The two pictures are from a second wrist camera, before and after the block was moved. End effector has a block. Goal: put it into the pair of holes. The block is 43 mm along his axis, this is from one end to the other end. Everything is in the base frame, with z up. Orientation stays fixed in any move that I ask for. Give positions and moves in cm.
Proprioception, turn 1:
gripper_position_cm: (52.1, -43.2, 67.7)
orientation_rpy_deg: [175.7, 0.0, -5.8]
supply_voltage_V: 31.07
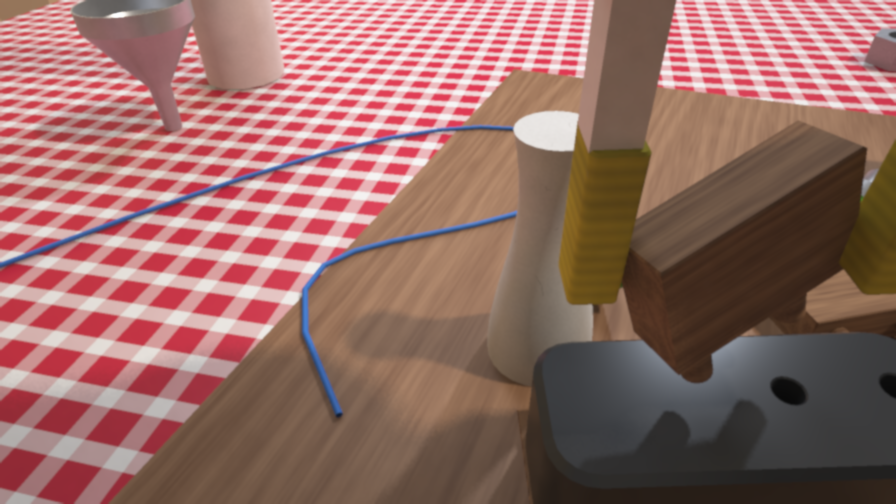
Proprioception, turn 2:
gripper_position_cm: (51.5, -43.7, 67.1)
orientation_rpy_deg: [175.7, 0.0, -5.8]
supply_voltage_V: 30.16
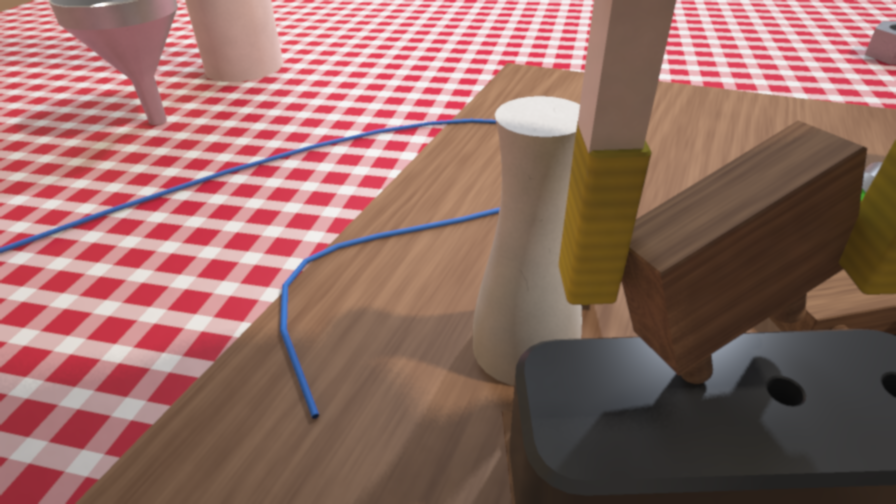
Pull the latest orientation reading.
[175.7, 0.0, -5.8]
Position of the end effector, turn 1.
(52.1, -43.2, 67.7)
